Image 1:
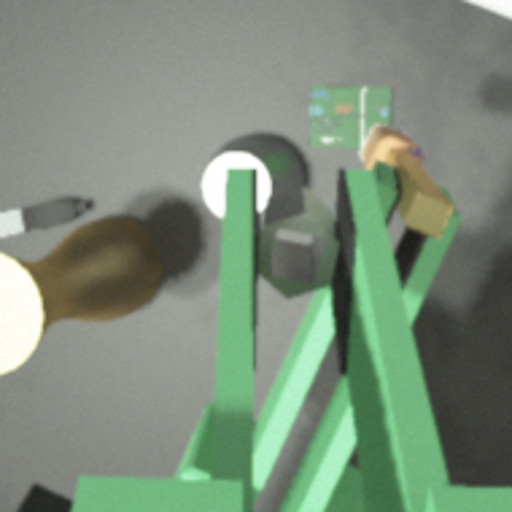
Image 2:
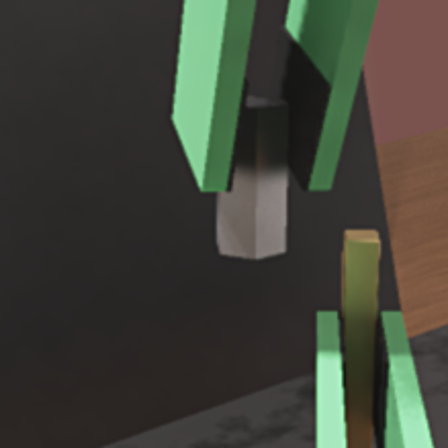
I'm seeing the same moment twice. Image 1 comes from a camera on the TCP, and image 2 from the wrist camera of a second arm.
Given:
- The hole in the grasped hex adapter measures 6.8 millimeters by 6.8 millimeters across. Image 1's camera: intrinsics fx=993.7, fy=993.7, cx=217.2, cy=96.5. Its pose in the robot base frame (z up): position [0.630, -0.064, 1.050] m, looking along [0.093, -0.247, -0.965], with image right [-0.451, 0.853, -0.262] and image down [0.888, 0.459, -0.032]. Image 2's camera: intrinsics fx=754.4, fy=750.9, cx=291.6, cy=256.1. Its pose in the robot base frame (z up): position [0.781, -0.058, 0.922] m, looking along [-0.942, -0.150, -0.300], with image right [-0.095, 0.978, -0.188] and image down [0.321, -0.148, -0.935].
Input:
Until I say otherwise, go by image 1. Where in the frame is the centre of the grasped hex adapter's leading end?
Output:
[295, 221]
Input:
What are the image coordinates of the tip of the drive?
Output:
[429, 215]
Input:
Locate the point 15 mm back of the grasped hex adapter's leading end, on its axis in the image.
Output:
[295, 240]
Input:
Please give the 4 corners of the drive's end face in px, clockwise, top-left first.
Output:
[420, 193], [451, 207], [437, 237], [406, 223]
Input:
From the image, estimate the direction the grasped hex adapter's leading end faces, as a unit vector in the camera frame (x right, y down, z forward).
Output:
[0.07, -0.07, 1.00]
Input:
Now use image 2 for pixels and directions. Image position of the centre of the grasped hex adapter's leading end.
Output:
[250, 248]
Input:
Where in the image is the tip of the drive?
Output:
[361, 234]
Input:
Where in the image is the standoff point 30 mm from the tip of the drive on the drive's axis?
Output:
[365, 68]
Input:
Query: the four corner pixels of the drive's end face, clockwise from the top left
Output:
[345, 230], [375, 230], [377, 239], [346, 239]
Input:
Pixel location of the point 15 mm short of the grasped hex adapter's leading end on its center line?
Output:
[251, 163]
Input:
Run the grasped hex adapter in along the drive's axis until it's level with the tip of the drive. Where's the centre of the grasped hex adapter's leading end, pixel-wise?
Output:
[250, 251]
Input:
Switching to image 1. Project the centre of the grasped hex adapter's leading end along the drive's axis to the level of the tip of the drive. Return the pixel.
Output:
[295, 221]
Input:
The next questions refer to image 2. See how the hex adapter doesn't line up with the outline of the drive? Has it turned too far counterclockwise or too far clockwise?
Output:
counterclockwise
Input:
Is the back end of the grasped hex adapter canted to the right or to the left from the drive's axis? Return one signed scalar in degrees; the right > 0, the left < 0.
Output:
1.9
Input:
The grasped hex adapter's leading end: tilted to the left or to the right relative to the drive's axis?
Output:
Left
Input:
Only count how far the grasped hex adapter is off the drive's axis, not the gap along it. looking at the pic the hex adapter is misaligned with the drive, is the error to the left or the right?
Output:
to the left
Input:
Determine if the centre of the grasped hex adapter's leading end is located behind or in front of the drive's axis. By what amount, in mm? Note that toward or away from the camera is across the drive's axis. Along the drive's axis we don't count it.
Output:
9.7 mm in front
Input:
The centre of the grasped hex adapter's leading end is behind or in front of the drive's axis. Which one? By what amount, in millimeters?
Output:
9.7 mm in front
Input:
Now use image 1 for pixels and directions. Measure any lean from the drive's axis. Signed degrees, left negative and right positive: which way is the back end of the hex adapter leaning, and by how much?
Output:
+1.7°
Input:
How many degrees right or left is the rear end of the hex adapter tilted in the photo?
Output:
1.7° right.
